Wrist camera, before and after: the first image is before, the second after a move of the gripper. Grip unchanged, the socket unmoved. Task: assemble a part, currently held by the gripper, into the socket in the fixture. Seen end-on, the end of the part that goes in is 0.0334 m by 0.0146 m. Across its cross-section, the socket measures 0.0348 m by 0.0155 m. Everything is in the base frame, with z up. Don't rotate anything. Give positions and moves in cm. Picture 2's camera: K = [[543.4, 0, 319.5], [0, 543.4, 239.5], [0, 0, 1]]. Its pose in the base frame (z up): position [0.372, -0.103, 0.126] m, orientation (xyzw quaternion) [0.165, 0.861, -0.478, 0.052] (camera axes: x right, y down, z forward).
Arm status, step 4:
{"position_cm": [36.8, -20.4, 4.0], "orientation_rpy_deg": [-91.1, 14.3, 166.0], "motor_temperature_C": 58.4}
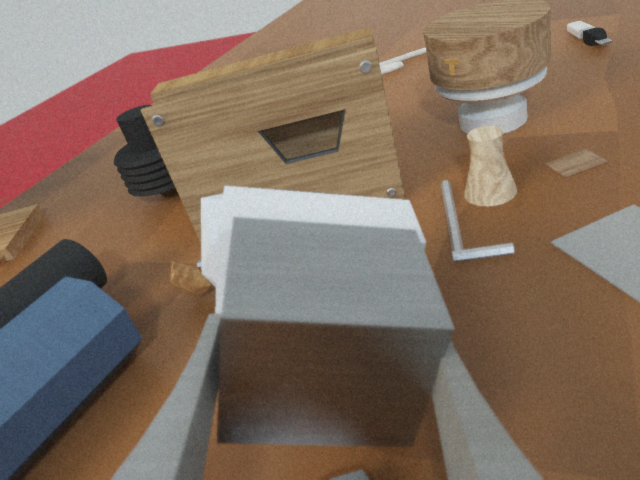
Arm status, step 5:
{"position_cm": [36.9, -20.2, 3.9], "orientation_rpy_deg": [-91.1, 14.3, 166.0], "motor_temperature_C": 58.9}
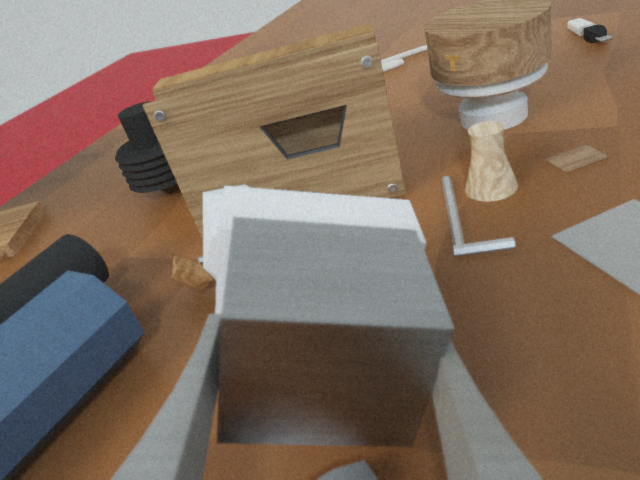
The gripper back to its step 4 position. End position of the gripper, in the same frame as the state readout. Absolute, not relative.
[36.8, -20.4, 4.0]
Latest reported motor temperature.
58.9 C
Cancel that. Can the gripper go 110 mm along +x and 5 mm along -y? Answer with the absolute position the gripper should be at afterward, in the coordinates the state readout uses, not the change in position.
[47.9, -20.7, 3.9]
